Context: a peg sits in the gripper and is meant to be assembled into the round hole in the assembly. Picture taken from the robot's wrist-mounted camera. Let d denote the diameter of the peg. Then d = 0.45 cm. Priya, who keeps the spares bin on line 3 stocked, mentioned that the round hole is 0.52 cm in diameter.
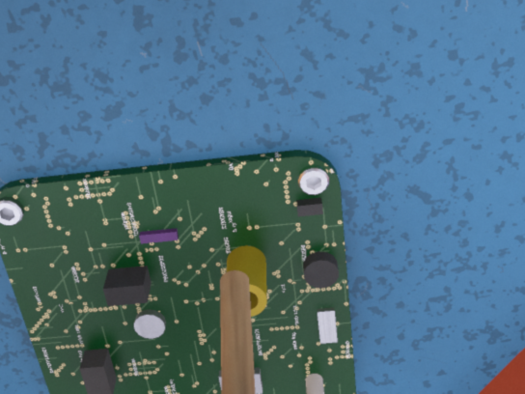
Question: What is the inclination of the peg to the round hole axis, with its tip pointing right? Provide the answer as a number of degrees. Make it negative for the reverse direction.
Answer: -3
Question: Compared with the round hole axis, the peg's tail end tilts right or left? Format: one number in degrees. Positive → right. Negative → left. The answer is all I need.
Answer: 3
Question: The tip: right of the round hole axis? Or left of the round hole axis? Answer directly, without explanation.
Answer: left
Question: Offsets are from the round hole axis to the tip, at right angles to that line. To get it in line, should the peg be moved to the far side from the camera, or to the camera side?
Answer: To the far side from the camera, 29 mm.
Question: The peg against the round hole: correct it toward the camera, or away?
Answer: away
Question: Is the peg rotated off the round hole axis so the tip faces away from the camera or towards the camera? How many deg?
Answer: 6 deg towards
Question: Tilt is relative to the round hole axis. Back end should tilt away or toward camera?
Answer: toward
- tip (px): [234, 281]
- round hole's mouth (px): [245, 300]
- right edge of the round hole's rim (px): [258, 301]
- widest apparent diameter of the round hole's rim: 25 px
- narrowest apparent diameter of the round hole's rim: 19 px
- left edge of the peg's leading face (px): [220, 281]
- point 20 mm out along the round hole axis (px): [244, 371]
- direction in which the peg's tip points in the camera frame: [-0.02, -0.58, 0.81]
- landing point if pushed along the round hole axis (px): [238, 179]
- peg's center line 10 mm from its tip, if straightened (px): [232, 325]
